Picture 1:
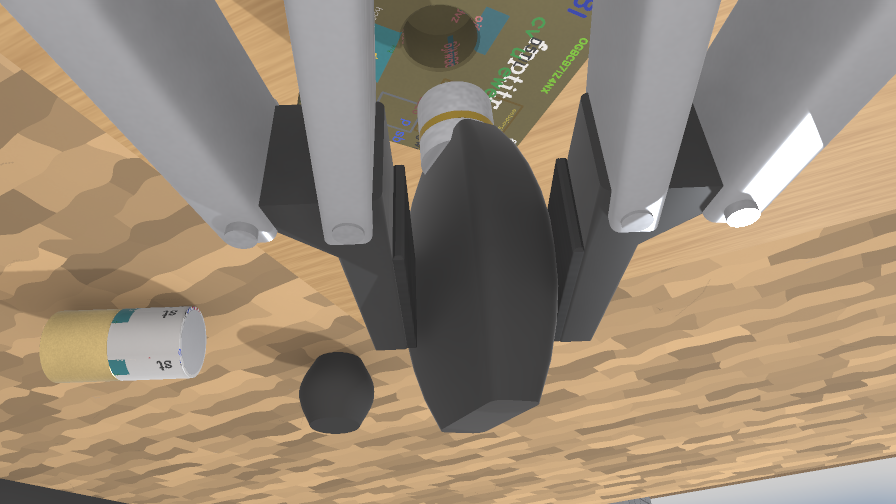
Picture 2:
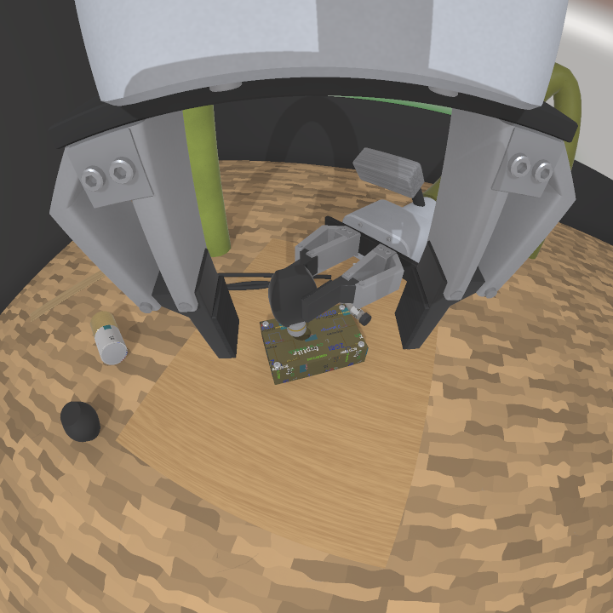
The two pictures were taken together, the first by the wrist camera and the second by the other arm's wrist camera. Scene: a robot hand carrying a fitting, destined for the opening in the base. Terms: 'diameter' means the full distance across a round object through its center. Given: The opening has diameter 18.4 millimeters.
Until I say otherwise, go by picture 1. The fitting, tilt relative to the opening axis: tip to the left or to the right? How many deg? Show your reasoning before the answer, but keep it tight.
Tip at (453, 106)
50 mm back along its center line: (474, 295)
If it were straight, that would be at (465, 284)
The difference has a component of 9.1 px to the right
At about 5.04 px/mm, that's 9.1 / 5.04 = 1.8 mm
Its rear end leans asin(1.8 / 50) = 2° that way, so its tip points to the left
Answer: 2 deg left
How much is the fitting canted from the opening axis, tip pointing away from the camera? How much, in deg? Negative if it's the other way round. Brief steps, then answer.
If it were straight, the fitting would be seen about 43° from end-on
It's seen about 49° from end-on
Its rear end leans 49 - 43 = 6° further from the camera, so its tip points nearer to the camera
Answer: -6
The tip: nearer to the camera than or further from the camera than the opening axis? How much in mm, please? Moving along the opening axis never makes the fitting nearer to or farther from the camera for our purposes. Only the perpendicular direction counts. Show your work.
Picture 1: tip at (453, 106), opening at (439, 39)
Picture 2: tip at (296, 329), opening at (301, 332)
Let g be the gap along the axis, d the offset away from picture 1's camera, and s the offset to the right in picture 1
s ≈ 2.5 mm
In picture 1 it looks 15.4 mm out along the axis: 0.61 g + 0.79 d - 0.01 s = 15.4
In picture 2 it looks 3.1 mm out along the axis: 0.63 g - 0.54 d - 0.56 s = 3.1
Solving: g = 14.4 mm, d = 8.4 mm
Answer: 8.4 mm further
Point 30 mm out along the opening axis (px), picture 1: (444, 128)
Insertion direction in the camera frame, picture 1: [-0.04, -0.82, 0.57]
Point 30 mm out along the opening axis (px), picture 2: (301, 311)
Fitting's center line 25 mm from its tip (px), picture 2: (295, 312)
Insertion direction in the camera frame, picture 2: [-0.01, 0.70, 0.72]
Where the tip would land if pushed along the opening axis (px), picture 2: (297, 338)
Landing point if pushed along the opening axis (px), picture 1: (451, 66)
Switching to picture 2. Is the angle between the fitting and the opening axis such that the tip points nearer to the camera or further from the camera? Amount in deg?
5 deg further
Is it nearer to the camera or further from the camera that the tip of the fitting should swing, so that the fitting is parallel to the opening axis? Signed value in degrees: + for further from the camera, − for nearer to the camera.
-5
